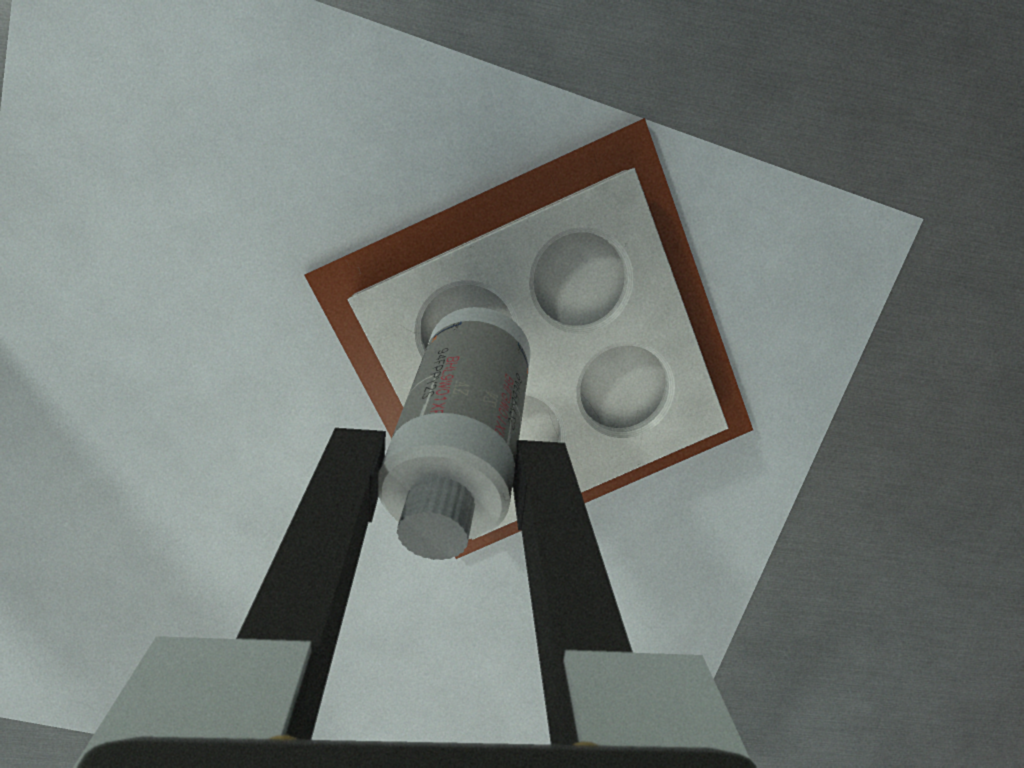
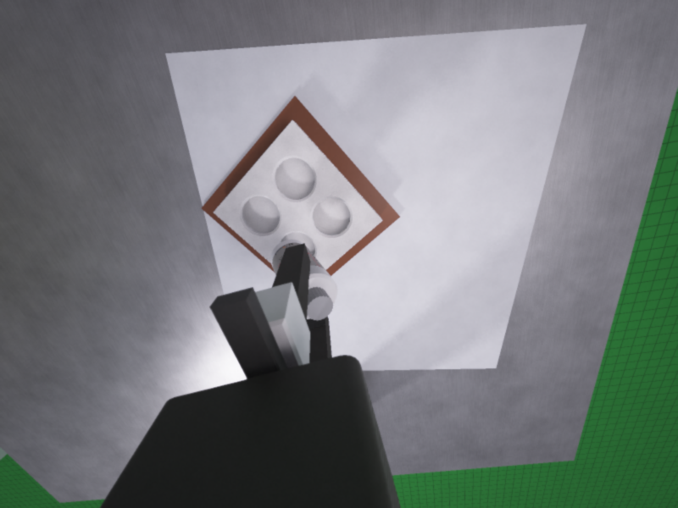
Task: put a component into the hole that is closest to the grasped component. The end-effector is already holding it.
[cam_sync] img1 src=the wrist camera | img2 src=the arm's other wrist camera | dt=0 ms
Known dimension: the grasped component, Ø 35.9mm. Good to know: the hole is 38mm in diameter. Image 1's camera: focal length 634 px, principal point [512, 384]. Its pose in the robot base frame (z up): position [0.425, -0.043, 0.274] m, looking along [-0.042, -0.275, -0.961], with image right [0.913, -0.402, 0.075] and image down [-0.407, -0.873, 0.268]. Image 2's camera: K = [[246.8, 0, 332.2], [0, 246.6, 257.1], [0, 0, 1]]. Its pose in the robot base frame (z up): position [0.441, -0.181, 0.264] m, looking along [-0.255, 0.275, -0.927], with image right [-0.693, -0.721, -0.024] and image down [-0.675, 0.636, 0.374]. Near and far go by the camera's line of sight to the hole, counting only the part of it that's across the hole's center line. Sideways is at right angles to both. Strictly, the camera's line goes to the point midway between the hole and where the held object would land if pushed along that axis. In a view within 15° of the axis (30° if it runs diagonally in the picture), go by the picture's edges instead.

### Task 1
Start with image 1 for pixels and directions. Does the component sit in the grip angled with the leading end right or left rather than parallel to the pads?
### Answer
right
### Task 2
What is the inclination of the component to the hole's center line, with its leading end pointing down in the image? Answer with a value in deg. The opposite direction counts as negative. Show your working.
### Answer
Leading end at [480, 348]
50 mm back along its center line: [456, 441]
If it were straight, that would be at [485, 386]
The difference has a component of 58.8 px down in the image
At about 3.32 px/mm, that's 58.8 / 3.32 = 17.7 mm
Its rear end leans asin(17.7 / 50) = 21° that way, so its leading end points up in the image
Final answer: -21
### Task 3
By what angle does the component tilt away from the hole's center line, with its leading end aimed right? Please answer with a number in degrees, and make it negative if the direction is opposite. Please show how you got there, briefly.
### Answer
Leading end at [480, 348]
50 mm back along its center line: [456, 441]
If it were straight, that would be at [485, 386]
The difference has a component of 29.8 px left
At about 3.5 px/mm, that's 29.8 / 3.5 = 8.5 mm
Its rear end leans asin(8.5 / 50) = 10° that way, so its leading end points right
Final answer: 10
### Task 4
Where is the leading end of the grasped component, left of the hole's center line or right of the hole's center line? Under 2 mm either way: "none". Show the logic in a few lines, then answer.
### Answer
Leading end at [480, 348], hole at [467, 333]
Gap along the axis ≈ 29.4 mm
Pushed straight in, it lands at [478, 332]
Its miss has a component of 11.2 px right
Scale that way ≈ 2.5 px/mm
Offset = 11.2 / 2.5 = 4.5 mm
Final answer: right
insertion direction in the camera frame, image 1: [-0.07, -0.27, 0.96]
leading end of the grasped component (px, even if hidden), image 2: [290, 257]
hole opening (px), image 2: [296, 250]
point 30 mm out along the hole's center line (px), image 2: [291, 261]
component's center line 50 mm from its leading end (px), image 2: [304, 282]
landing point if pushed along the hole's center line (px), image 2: [295, 246]
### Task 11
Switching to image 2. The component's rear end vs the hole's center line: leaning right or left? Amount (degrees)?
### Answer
right, 22°
